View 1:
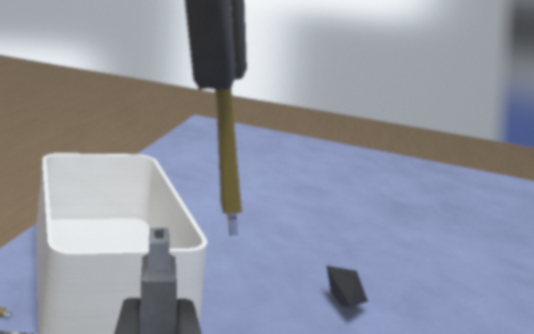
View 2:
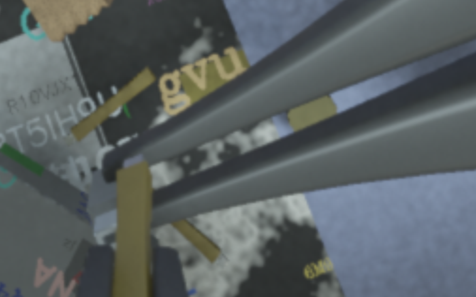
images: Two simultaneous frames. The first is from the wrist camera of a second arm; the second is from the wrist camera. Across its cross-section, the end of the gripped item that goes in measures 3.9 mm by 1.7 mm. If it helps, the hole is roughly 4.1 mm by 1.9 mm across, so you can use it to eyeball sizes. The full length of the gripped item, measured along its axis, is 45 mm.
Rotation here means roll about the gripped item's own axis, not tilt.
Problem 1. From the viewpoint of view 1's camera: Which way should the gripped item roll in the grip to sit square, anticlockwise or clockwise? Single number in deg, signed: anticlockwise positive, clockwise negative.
-22
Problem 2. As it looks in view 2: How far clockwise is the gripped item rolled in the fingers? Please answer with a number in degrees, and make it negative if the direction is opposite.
-22
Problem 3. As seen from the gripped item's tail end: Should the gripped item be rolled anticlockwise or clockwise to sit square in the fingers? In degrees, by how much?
22° clockwise
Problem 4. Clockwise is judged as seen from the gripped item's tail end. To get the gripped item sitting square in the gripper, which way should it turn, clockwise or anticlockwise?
clockwise
